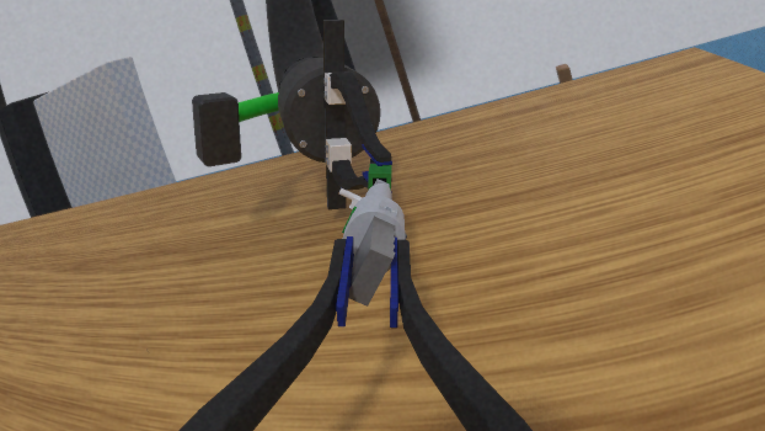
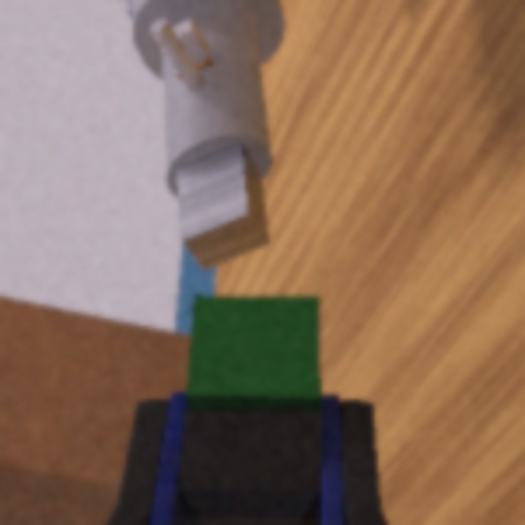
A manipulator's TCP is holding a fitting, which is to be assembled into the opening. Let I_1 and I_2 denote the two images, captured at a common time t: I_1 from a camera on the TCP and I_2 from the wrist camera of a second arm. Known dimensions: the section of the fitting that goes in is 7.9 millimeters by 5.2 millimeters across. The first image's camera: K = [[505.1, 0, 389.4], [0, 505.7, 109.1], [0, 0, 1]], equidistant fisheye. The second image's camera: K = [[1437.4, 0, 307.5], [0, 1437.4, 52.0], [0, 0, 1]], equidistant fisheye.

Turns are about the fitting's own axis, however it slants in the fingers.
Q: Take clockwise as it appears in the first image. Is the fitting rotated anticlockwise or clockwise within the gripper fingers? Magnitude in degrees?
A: clockwise, 25°
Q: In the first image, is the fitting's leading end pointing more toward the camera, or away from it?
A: away
